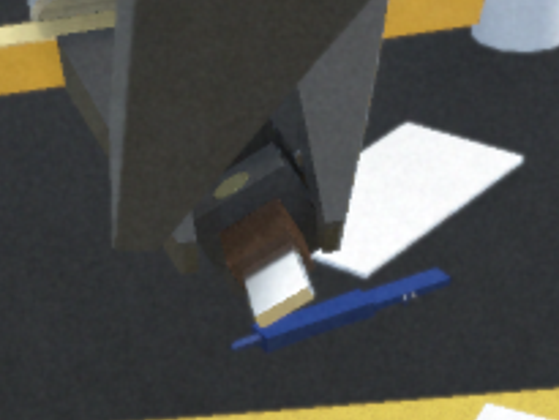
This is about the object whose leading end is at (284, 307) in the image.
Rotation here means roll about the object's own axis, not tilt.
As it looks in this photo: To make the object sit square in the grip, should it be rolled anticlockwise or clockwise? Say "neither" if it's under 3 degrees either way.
clockwise
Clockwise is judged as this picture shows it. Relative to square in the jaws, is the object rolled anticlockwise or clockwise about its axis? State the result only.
anticlockwise
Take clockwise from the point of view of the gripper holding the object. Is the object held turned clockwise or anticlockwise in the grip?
clockwise
